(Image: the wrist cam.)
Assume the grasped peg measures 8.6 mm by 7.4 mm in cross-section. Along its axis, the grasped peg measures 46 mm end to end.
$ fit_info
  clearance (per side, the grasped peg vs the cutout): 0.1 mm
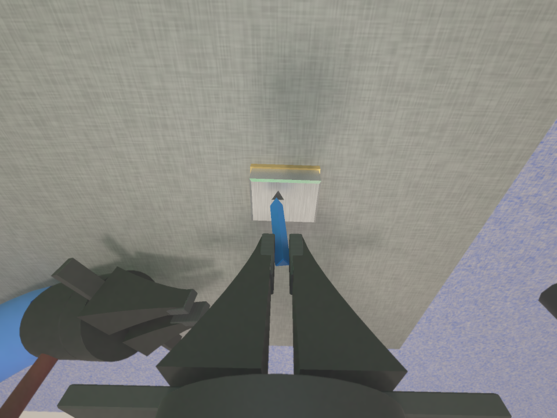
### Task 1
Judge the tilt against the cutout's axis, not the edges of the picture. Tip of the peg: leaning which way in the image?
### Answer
Left
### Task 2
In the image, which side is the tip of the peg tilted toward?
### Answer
Left
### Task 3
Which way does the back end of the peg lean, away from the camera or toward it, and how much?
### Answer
Away from the camera, 11 degrees.
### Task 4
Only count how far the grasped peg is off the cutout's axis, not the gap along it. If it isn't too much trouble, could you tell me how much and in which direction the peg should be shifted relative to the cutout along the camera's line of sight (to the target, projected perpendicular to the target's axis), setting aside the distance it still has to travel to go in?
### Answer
1.8 mm away from the camera
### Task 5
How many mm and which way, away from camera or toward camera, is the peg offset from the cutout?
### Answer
1.8 mm toward the camera.
